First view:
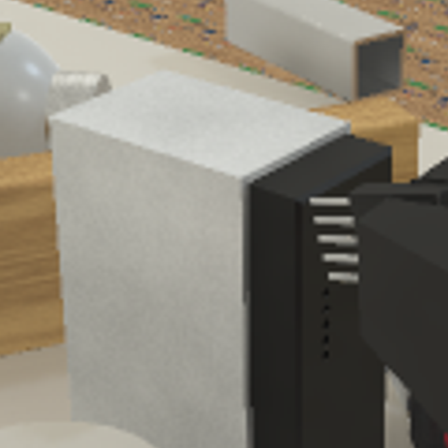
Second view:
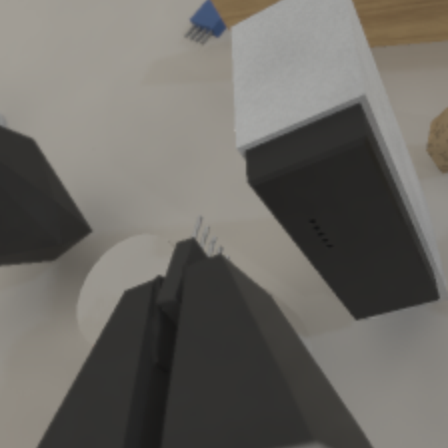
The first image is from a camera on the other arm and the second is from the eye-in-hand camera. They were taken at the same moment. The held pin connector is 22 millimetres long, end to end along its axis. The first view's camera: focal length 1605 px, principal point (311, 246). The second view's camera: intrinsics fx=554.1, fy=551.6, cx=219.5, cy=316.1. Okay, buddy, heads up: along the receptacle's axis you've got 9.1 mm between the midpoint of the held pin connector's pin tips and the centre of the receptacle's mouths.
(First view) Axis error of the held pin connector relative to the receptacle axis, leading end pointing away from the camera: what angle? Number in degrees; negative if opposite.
12
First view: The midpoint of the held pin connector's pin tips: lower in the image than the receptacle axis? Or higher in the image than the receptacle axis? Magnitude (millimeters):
10.5 mm higher
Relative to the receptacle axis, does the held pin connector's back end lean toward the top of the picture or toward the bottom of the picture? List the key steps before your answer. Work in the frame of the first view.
Leading end at (321, 239)
10 mm back along its center line: (381, 241)
If it were straight, that would be at (386, 260)
The difference has a component of 16.2 px toward the top of the picture
At about 8.14 px/mm, that's 16.2 / 8.14 = 2.0 mm
Its back end leans asin(2.0 / 10) = 12° that way, so its leading end points toward the bottom of the picture
Answer: up
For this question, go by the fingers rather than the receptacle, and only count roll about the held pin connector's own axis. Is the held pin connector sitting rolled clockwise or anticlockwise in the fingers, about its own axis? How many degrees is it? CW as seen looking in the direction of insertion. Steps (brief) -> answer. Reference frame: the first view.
Across its leading end, its midline runs from (311, 197) to (331, 279)
Square in the fingers, that would run from (309, 198) to (333, 278)
So it's rolled about 4° clockwise
Answer: 4 degrees clockwise
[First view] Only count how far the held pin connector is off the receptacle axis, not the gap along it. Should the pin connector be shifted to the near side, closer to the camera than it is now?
No
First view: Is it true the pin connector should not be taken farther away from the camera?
No
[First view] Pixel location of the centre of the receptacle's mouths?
(326, 324)
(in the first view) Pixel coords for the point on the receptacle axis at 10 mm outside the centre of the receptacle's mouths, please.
(384, 345)
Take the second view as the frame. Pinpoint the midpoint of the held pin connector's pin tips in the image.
(214, 237)
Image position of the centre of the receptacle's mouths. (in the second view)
(320, 234)
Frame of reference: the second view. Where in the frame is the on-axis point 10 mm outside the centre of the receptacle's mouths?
(325, 274)
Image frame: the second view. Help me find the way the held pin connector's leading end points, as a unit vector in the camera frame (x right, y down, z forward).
[0.18, -0.75, 0.64]
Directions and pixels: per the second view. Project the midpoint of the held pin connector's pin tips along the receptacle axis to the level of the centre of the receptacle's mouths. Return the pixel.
(213, 199)
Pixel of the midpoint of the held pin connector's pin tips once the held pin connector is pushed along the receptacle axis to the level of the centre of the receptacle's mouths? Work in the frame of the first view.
(265, 220)
